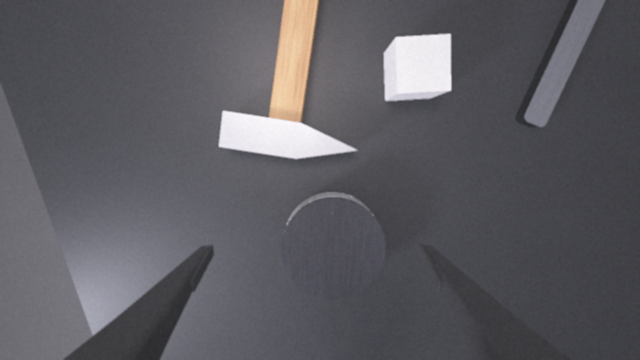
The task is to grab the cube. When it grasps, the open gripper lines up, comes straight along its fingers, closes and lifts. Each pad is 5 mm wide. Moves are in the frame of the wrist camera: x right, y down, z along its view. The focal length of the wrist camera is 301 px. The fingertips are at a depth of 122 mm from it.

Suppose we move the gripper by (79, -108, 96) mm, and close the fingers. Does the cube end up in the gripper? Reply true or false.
false

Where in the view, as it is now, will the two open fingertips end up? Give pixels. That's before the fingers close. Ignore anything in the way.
(369, 68) and (484, 69)

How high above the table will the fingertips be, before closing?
45 mm

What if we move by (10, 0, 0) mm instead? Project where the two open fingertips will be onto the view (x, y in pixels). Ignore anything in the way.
(239, 249) and (444, 248)

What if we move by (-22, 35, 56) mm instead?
(209, 286) and (350, 285)
